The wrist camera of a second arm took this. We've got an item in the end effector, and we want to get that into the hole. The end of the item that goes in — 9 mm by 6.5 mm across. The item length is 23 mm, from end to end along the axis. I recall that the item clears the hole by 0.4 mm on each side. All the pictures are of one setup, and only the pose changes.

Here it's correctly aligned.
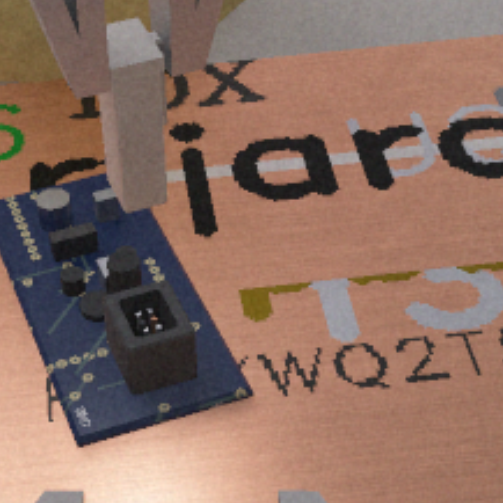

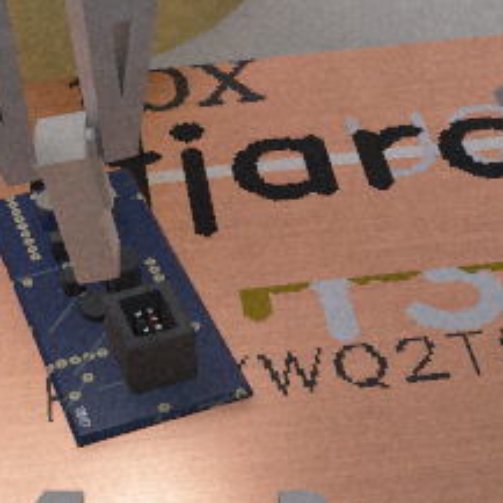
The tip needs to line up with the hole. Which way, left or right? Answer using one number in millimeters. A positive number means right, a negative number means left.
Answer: 6.7
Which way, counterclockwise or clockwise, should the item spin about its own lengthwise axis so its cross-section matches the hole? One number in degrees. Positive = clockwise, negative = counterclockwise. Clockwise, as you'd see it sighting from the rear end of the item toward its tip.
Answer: -18
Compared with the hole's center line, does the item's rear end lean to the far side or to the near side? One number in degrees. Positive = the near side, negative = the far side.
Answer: 2
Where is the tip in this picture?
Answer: [99, 262]
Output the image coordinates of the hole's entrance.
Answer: [147, 313]
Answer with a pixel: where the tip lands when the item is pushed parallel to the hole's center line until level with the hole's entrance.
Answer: [105, 312]

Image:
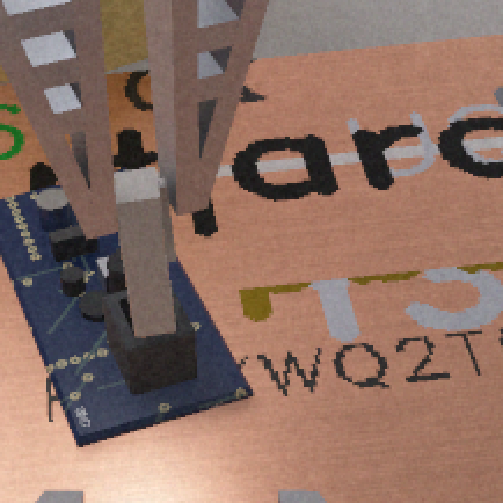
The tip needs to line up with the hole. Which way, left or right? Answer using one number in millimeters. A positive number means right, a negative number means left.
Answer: -0.9
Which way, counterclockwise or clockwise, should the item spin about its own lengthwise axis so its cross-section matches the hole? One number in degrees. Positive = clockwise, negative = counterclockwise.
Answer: -14
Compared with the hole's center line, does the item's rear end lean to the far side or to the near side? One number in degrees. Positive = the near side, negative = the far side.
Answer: -11
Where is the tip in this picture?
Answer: [154, 321]
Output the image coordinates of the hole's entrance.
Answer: [147, 313]
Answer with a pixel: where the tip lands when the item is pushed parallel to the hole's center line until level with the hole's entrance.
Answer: [154, 326]

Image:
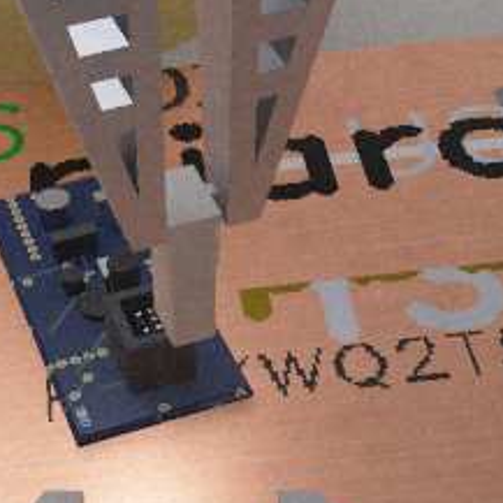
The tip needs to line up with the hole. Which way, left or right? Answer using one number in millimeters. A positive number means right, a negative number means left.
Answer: -5.4
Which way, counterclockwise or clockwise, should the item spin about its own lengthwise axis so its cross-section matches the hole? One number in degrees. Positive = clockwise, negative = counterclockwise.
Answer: 0
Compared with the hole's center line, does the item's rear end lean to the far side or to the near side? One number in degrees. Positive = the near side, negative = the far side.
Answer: 3
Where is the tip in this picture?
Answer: [184, 321]
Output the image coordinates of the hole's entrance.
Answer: [147, 313]
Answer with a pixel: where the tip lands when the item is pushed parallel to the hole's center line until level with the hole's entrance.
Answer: [187, 373]

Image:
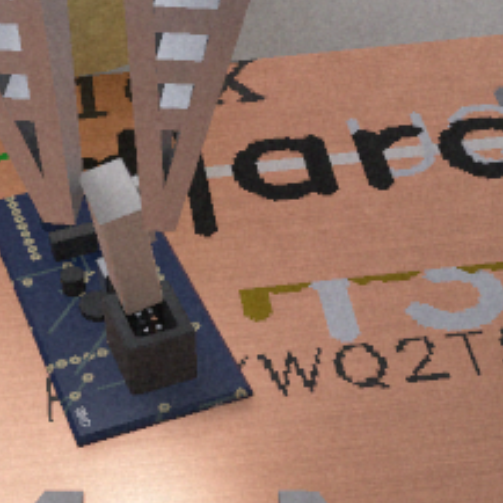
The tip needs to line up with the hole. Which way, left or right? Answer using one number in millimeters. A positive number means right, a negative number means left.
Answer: 1.5
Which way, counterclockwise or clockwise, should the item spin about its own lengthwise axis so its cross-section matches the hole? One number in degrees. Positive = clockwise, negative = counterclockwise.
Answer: 0
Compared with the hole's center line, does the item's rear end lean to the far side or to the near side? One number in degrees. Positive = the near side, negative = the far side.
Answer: 11
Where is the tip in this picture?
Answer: [136, 288]
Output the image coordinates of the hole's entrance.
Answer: [147, 313]
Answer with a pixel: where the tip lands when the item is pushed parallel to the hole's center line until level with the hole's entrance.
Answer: [137, 294]

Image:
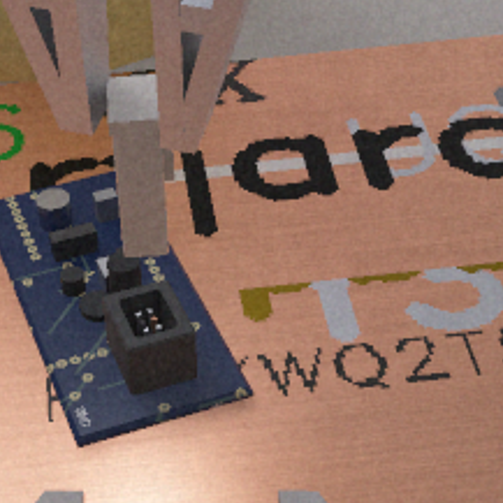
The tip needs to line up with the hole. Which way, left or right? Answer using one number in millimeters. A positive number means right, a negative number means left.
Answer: -0.6
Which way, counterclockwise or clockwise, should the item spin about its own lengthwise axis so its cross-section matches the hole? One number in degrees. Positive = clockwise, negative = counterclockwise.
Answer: -16
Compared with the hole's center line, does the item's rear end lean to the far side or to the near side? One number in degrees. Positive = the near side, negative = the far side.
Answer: 0
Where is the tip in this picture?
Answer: [145, 237]
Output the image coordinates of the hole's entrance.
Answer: [147, 313]
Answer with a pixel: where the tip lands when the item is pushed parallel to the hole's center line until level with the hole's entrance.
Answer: [152, 325]

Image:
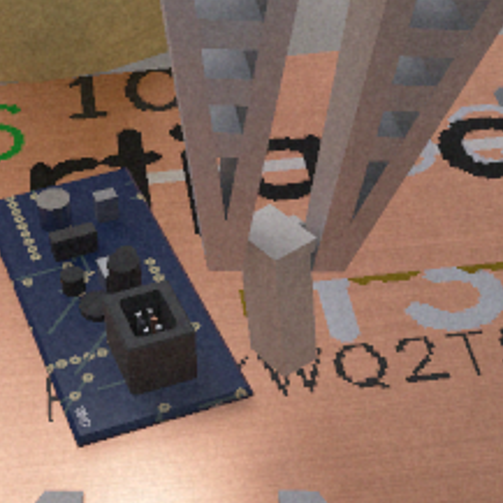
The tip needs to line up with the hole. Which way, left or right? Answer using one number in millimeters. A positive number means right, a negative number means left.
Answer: -21.0
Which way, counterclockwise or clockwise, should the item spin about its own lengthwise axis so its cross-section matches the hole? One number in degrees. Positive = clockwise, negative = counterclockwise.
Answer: 14
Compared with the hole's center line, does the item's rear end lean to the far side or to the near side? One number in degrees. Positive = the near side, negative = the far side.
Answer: -1
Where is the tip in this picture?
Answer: [283, 353]
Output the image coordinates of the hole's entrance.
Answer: [147, 313]
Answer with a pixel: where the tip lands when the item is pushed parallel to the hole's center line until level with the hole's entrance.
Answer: [283, 356]

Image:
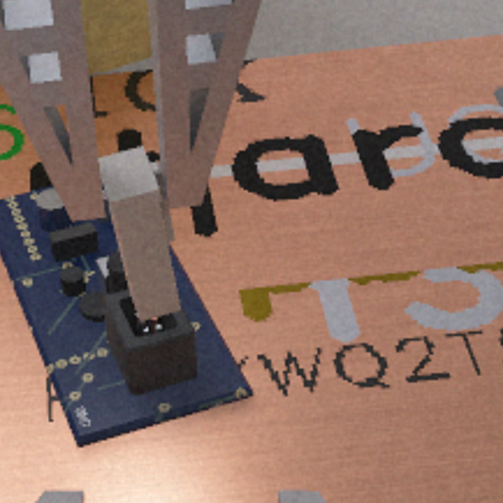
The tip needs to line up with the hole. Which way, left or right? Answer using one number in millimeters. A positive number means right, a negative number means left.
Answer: -1.2
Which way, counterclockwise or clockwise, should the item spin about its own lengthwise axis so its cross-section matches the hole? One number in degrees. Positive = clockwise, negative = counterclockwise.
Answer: -6
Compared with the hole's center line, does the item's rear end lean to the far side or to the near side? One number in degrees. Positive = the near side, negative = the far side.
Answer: 0
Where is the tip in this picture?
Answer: [154, 298]
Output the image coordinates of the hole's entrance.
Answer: [147, 313]
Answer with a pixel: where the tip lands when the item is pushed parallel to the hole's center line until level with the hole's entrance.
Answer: [156, 331]
